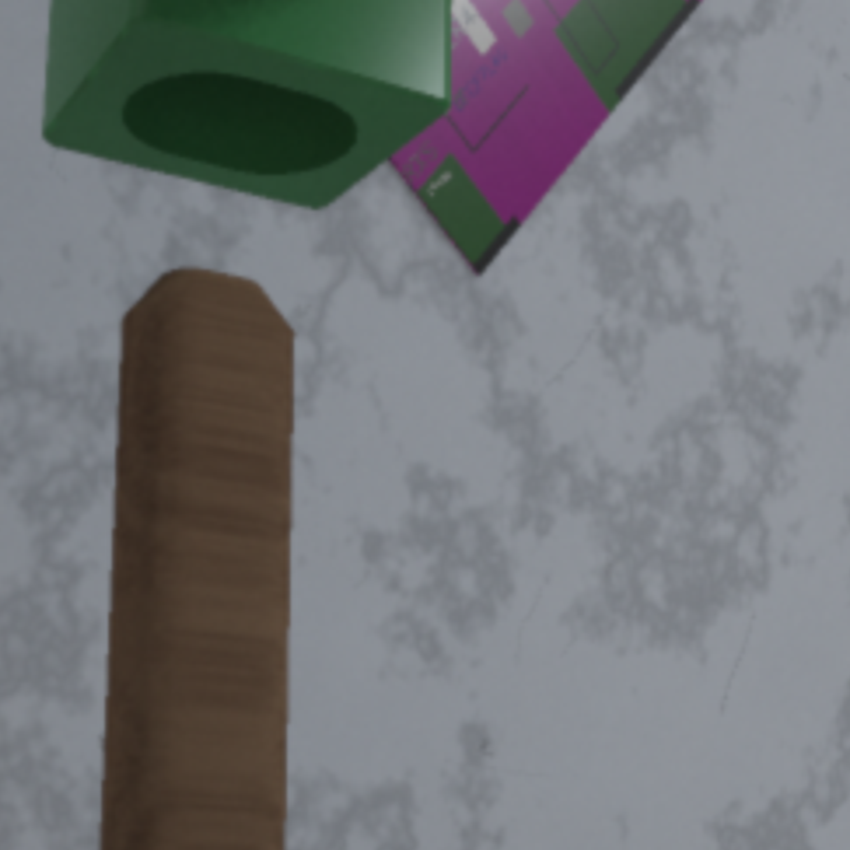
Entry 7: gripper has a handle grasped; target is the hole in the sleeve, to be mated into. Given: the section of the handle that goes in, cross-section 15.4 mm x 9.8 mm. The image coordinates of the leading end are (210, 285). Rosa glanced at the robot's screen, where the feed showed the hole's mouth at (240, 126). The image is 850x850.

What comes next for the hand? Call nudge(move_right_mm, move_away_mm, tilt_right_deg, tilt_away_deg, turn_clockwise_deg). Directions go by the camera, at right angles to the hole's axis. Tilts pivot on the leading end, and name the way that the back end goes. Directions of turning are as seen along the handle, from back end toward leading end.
nudge(2.1, 1.0, -1, 0, 0)

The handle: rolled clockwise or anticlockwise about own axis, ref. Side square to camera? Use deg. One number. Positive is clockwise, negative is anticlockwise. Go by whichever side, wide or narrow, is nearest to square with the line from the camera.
24
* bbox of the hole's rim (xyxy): [122, 72, 357, 174]
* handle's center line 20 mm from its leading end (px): (203, 509)
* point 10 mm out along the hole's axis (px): (236, 231)
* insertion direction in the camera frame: [0.04, -0.98, 0.20]
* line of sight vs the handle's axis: 67°
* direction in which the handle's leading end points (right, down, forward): [0.03, -0.98, 0.20]
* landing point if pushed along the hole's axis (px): (216, 120)
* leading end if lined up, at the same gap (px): (234, 290)
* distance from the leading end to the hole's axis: 2.3 mm
